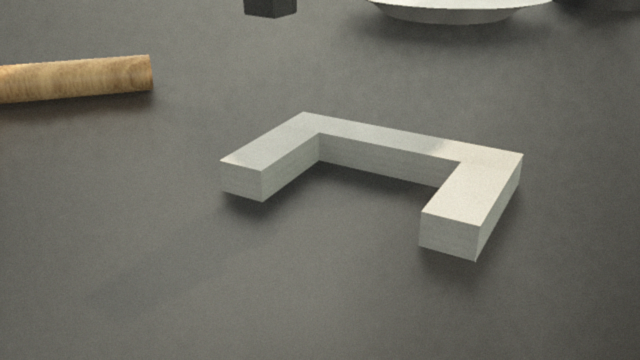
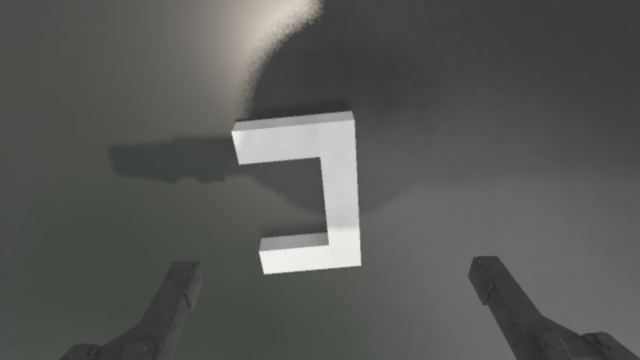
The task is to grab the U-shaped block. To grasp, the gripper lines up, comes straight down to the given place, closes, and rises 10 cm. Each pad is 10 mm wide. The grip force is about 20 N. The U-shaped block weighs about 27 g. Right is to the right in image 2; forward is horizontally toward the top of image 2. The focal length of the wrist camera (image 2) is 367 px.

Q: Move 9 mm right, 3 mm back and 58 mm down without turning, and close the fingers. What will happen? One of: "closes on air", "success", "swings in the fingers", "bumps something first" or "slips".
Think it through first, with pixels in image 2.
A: Open fingertips: [249, 192] and [443, 189]
Their height above the table: 5 mm
Way in: clear.
The fingers overlap it by 6 mm from their tips.
Width at the pads: 16 mm
Once gripped, the pads press on it head-on.
Weight: about 27 g
Center of mass: [316, 199], 14 mm horizontally from the middle of where it's gripped
The pads can hold that.
Answer: success

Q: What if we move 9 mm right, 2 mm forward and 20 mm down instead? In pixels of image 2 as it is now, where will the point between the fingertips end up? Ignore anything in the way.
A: [355, 228]

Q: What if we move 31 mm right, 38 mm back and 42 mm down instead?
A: [388, 263]
